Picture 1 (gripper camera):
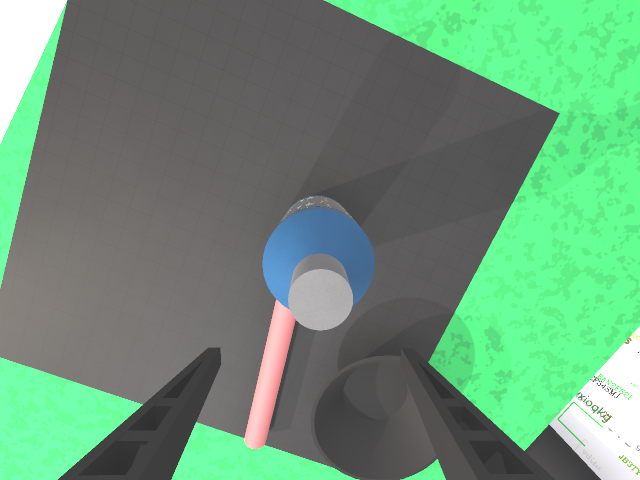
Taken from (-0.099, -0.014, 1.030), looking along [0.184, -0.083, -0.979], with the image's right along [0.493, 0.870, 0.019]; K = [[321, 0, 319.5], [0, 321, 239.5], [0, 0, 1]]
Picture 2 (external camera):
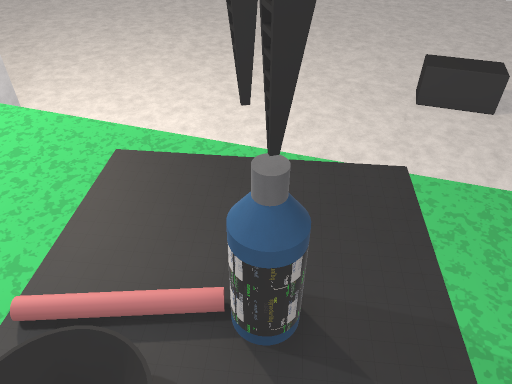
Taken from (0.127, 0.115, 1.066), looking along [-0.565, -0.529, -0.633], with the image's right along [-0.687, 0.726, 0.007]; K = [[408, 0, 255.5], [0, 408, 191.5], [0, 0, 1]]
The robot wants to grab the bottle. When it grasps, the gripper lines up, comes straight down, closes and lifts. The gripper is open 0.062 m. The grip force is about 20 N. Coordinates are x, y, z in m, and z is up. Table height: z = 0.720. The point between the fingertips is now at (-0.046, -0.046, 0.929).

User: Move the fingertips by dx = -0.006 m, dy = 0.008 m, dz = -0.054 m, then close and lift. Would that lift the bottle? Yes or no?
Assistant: Yes

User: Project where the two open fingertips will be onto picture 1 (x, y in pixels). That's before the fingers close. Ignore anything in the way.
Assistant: (257, 280) and (380, 281)

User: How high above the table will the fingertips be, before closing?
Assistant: 0.156 m

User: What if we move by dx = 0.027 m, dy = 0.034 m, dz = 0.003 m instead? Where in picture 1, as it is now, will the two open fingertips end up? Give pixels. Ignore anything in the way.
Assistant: (346, 375) and (525, 376)

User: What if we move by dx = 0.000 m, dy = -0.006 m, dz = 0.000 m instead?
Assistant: (206, 363) and (385, 364)
